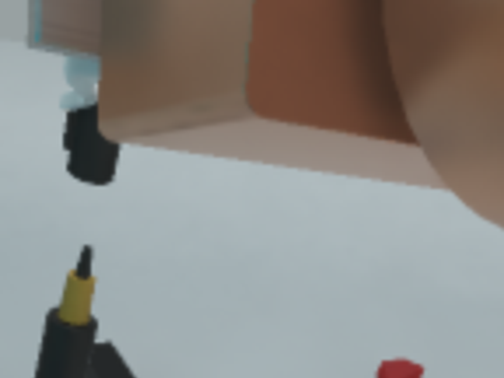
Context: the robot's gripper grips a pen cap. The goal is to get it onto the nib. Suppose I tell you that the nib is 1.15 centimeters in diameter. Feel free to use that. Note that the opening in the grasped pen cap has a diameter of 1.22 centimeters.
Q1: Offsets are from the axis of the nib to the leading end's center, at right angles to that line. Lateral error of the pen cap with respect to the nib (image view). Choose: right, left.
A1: Left
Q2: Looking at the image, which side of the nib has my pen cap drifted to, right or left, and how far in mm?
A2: Left, 4.4 mm
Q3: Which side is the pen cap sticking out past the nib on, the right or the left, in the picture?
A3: left
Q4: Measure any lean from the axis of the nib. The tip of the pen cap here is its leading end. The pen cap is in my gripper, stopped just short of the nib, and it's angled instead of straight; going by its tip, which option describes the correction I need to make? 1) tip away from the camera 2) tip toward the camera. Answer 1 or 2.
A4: 2
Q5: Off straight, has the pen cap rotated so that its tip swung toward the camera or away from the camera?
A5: Away from the camera
